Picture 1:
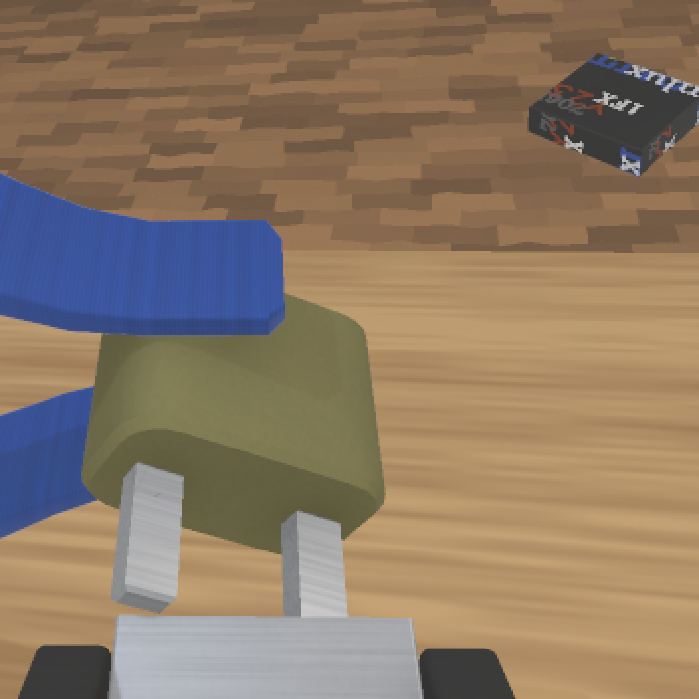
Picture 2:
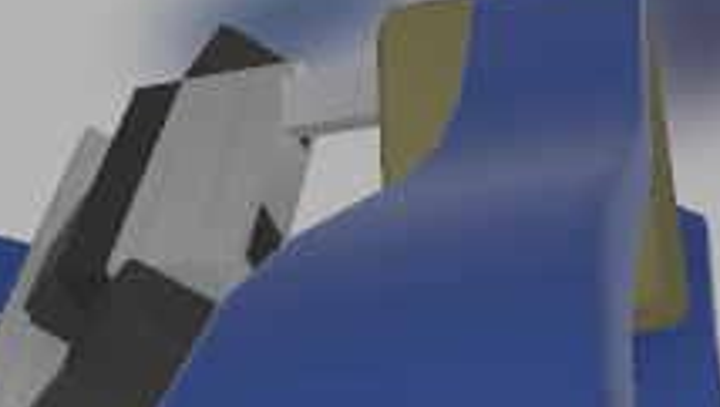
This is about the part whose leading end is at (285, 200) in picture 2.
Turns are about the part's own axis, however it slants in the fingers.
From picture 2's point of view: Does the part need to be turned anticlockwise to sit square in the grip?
no

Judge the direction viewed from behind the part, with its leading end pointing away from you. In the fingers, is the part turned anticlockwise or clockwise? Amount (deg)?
anticlockwise, 29 degrees

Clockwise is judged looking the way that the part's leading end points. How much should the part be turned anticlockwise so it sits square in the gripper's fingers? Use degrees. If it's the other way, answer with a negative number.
-29

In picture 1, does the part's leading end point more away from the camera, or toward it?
toward

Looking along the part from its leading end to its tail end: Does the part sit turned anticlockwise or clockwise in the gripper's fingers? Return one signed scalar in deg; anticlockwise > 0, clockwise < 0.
-29
